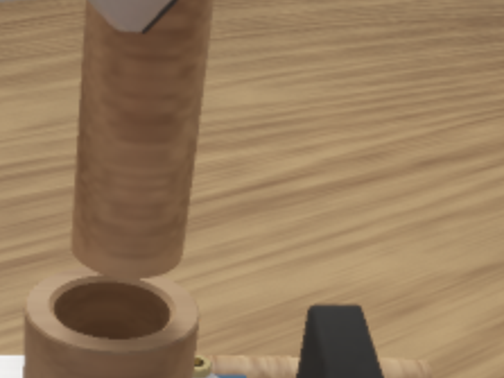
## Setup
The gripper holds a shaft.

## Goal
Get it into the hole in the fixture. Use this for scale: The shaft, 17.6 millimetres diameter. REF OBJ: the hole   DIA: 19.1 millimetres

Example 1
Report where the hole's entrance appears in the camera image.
(112, 305)

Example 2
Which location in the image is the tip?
(127, 247)

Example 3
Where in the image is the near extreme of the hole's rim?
(110, 336)

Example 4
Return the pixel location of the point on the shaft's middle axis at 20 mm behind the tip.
(137, 131)

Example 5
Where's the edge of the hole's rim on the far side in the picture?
(114, 277)

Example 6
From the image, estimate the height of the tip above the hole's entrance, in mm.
11.0

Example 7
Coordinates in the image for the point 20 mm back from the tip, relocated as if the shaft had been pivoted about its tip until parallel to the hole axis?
(135, 126)

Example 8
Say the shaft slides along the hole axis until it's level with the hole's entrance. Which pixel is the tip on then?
(122, 308)

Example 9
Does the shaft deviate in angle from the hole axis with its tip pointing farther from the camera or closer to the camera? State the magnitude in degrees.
5 deg farther

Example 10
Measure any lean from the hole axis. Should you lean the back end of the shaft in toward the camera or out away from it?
away
